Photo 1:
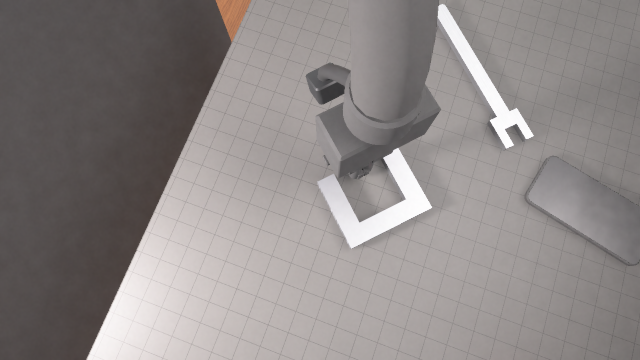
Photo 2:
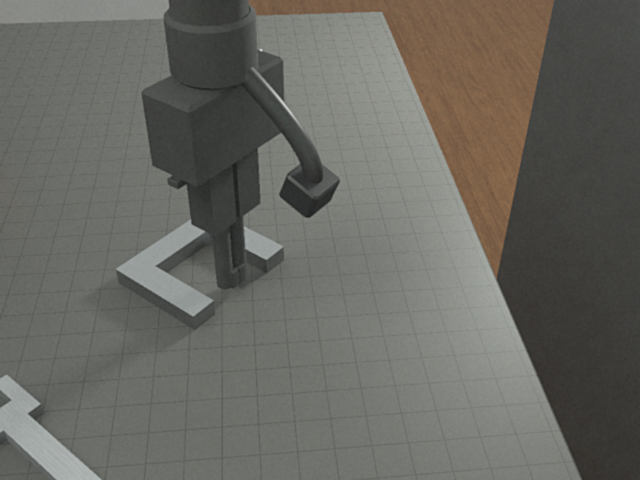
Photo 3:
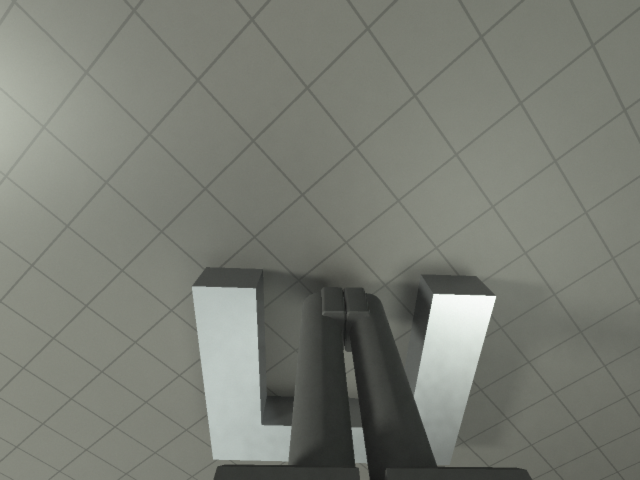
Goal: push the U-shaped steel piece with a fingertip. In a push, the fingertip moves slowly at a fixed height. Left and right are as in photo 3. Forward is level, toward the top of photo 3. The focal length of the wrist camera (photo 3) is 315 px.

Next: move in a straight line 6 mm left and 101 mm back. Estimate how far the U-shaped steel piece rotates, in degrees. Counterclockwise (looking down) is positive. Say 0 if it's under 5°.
0
